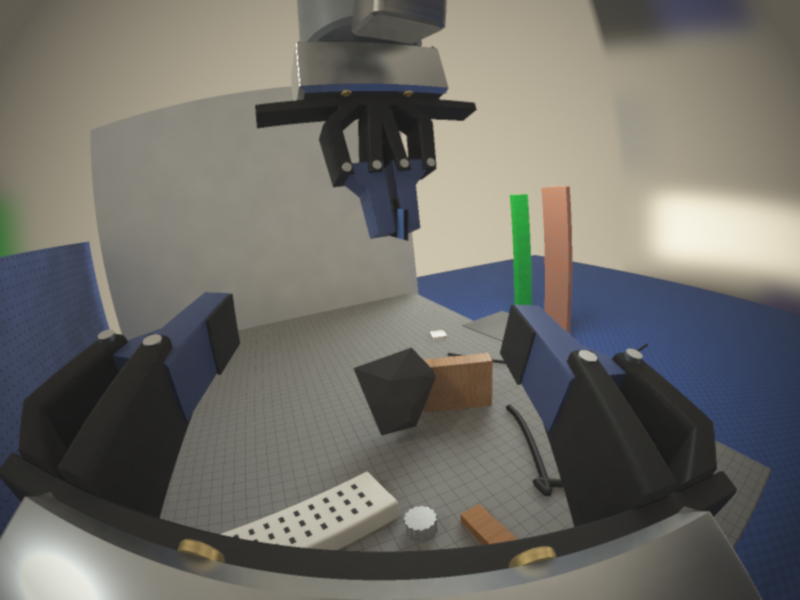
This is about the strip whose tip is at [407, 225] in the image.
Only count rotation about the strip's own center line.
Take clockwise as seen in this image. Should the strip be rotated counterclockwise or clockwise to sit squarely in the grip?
counterclockwise
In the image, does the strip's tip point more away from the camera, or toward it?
toward
